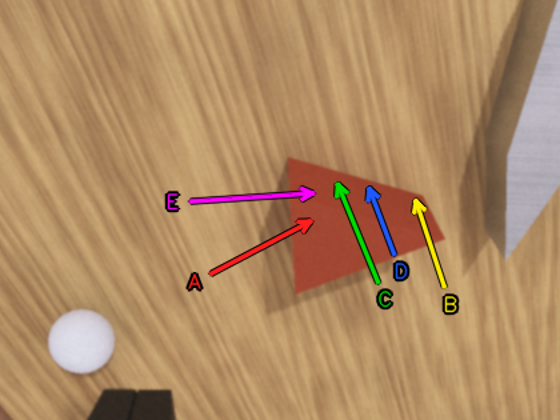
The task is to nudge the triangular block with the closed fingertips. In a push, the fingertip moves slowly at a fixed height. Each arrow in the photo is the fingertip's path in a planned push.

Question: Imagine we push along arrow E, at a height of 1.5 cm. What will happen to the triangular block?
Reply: It slides, and turns clockwise by about 20° (seen from above).
